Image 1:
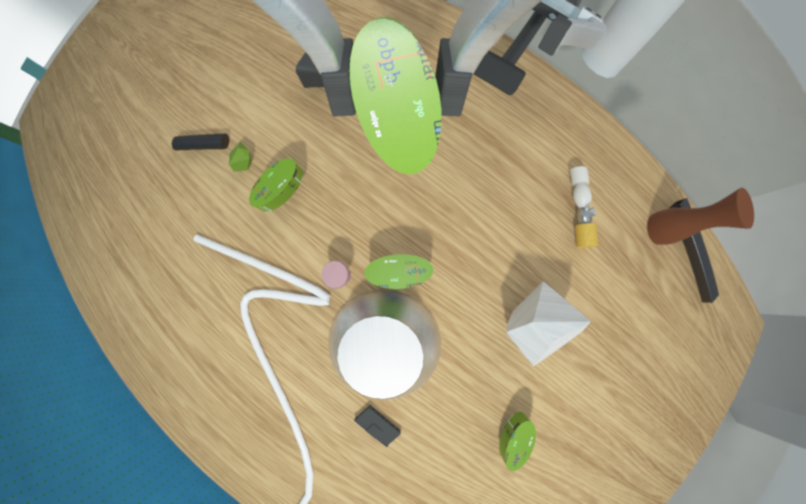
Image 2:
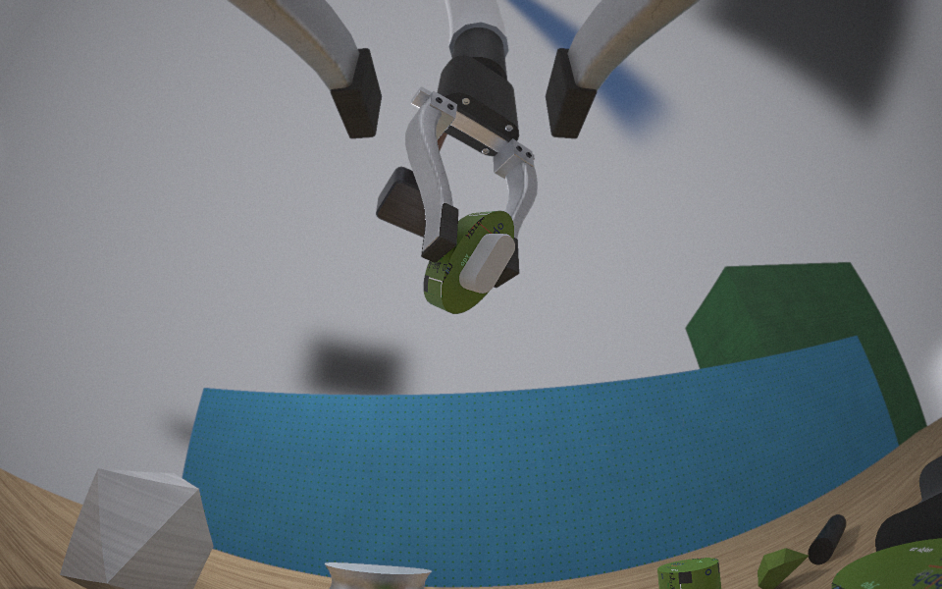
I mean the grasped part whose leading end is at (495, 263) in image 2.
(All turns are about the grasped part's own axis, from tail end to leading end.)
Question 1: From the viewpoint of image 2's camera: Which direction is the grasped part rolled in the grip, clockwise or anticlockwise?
clockwise
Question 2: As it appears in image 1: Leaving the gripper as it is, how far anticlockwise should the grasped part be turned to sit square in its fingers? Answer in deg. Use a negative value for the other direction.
-13
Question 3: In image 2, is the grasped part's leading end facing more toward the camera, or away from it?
toward
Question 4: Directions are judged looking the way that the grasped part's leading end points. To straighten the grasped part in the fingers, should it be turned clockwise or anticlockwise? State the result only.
clockwise
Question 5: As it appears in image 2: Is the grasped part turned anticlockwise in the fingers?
no
